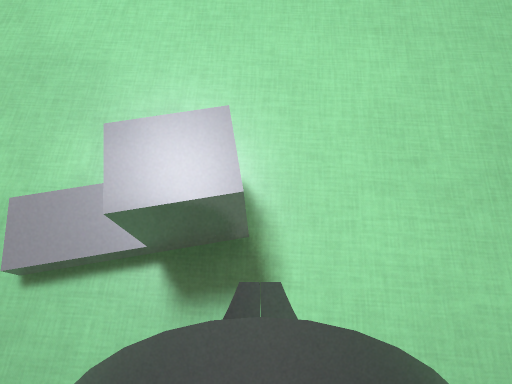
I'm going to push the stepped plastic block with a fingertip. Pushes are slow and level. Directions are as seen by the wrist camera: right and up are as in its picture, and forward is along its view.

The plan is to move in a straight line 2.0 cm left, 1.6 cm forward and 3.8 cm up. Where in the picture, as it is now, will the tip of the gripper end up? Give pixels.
[209, 187]

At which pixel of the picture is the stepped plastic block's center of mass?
[160, 198]

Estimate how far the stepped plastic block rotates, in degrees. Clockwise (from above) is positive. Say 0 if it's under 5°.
-13
